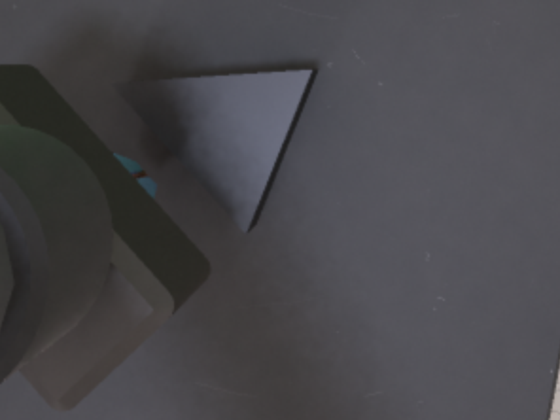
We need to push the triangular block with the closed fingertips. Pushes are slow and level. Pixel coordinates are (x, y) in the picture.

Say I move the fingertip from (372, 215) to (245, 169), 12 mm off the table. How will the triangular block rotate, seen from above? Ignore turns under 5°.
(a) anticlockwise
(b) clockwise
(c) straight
b

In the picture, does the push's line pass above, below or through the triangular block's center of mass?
Below it

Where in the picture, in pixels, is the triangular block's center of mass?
(228, 126)
